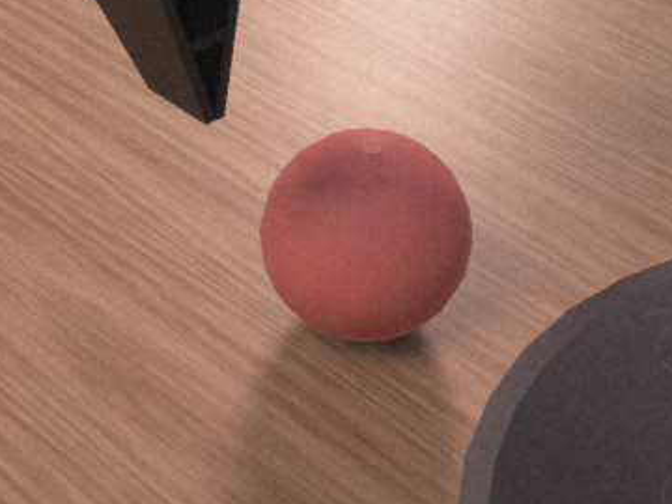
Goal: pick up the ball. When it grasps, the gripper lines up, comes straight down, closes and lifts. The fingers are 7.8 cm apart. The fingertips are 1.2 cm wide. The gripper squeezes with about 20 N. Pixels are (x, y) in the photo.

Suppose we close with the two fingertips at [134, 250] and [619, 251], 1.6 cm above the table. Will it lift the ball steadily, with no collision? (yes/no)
yes
